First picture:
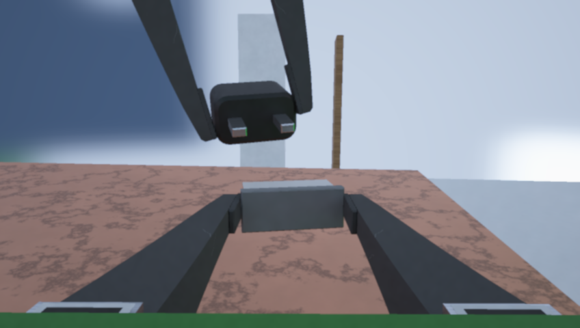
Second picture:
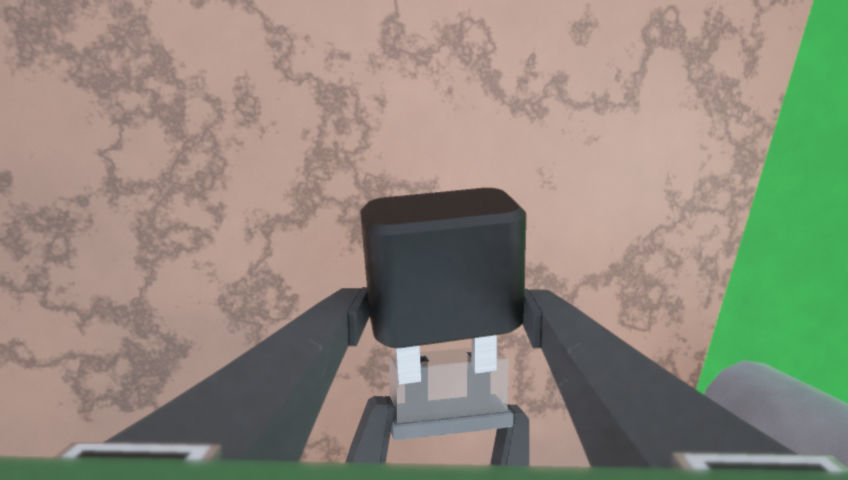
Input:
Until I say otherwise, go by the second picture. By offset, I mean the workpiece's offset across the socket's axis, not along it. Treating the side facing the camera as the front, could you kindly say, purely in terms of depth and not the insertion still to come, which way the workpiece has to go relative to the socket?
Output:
Toward the back

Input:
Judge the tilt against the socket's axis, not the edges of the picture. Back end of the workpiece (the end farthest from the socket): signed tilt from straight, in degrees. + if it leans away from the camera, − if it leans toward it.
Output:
-13°

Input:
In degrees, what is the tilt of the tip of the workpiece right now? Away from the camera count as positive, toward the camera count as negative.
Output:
+13°

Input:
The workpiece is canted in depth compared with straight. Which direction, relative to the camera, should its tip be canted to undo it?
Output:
Toward the camera

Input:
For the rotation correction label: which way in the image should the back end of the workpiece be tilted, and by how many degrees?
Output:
Right, 2°

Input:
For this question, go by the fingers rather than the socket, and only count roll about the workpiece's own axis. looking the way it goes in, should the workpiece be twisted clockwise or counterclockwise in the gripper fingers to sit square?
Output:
clockwise

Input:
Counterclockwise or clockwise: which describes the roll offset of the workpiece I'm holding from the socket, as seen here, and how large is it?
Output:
Clockwise, 3°.

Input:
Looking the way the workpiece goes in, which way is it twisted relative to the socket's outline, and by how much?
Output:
Clockwise, 3°

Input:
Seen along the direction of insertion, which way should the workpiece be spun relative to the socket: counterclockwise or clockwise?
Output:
It should be spun counterclockwise.
